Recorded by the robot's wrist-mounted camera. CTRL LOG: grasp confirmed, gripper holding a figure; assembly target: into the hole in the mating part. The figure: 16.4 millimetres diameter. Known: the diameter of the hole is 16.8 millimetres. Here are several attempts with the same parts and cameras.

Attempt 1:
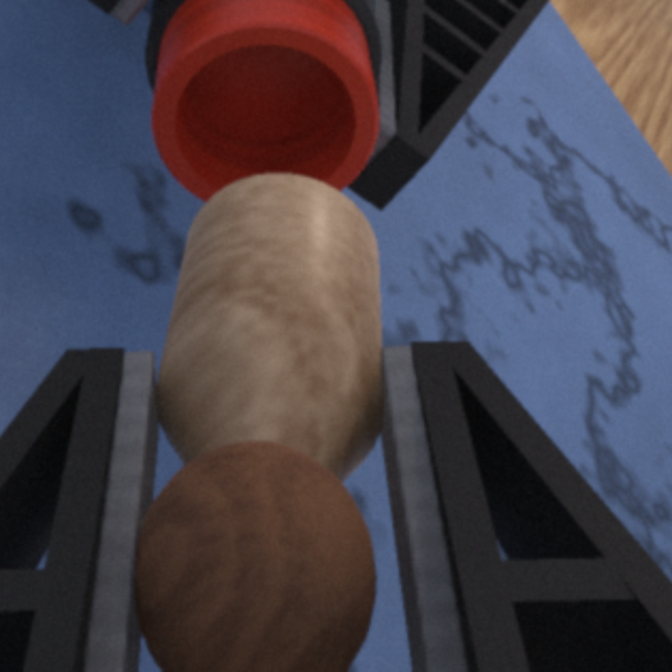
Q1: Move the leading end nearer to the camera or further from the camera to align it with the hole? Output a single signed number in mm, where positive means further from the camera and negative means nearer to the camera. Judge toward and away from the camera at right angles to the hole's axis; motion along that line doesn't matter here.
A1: -6
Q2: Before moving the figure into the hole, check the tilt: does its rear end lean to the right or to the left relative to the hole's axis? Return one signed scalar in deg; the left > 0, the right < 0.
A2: +5
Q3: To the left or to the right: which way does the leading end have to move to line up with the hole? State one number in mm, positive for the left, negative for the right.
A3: +1
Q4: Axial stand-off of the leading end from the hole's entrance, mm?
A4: 11 mm

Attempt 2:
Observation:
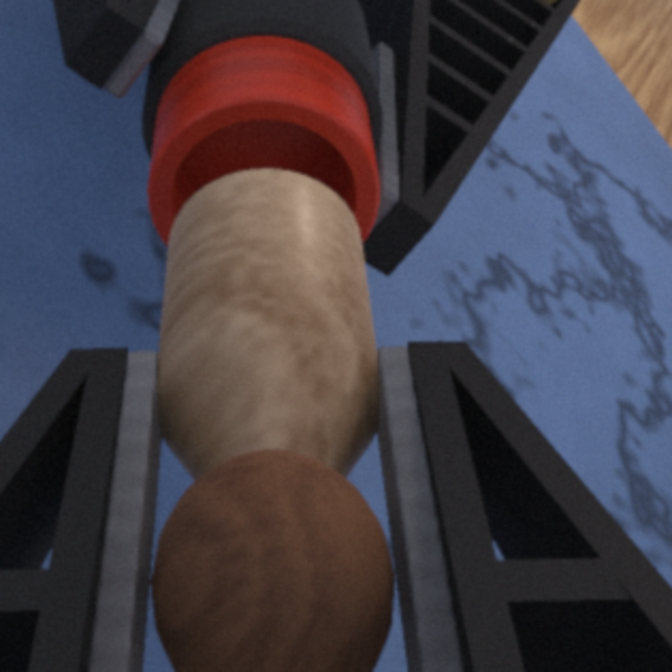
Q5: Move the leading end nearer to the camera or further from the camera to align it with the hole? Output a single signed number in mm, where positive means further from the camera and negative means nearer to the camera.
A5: 0
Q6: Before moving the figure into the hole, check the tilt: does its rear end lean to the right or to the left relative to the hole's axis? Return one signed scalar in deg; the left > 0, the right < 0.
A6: 0
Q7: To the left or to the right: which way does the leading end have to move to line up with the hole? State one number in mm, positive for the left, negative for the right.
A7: 0
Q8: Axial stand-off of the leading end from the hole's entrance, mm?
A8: 7 mm

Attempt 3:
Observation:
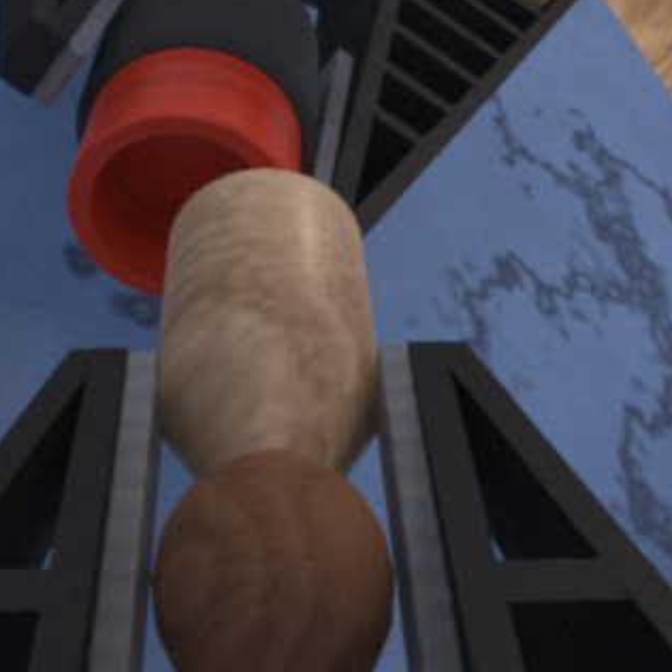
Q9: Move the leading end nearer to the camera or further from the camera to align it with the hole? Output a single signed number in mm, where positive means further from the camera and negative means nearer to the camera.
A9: +2
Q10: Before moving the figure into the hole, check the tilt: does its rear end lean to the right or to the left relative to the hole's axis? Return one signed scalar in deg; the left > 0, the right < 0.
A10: -4
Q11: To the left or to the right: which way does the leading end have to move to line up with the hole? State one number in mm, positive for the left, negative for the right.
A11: +8
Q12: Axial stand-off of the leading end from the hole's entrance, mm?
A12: 6 mm

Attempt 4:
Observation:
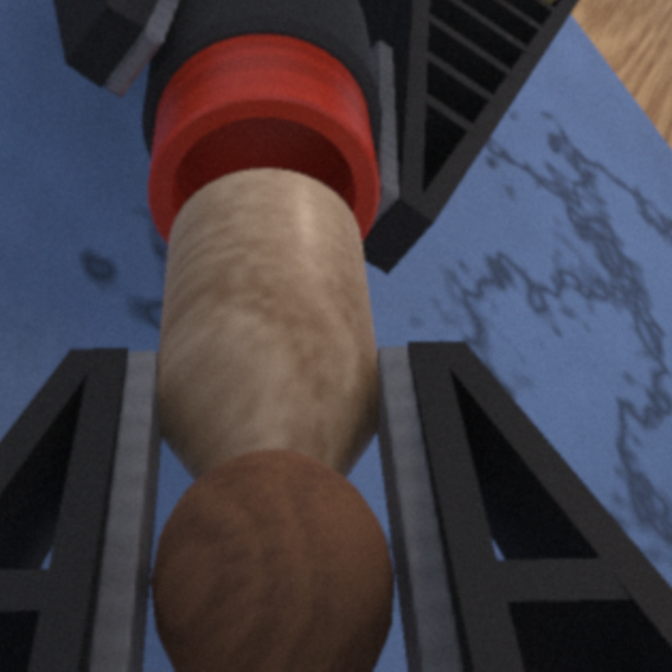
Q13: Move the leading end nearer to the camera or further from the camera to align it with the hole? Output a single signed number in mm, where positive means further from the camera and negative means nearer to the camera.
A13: 0
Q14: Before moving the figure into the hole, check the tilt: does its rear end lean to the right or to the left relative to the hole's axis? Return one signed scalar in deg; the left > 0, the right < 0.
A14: 0
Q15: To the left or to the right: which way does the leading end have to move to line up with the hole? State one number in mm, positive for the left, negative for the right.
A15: 0
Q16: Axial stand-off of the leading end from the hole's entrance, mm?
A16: 7 mm

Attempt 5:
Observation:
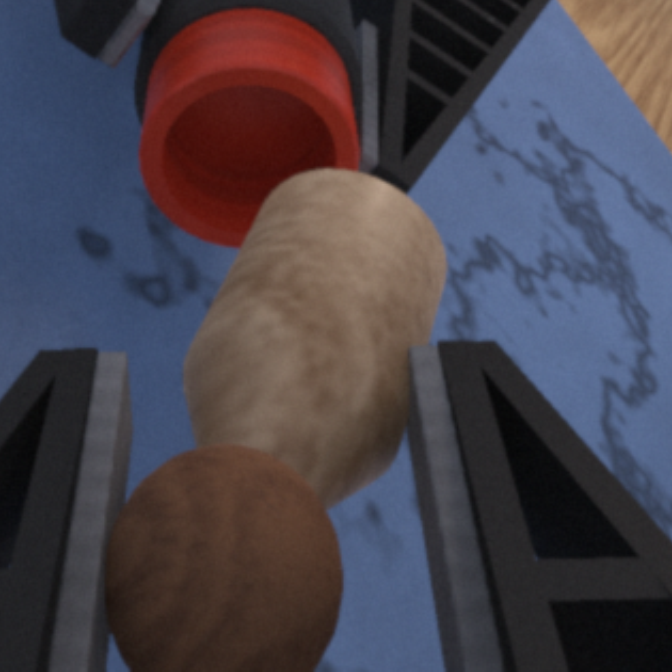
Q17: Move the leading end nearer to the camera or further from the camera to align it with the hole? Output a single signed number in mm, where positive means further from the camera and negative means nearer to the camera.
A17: 0
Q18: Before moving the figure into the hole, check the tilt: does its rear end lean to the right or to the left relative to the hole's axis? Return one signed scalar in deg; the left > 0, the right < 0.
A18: +19
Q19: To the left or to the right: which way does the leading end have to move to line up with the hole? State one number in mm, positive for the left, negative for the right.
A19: +9
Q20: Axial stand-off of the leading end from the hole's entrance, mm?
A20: 14 mm
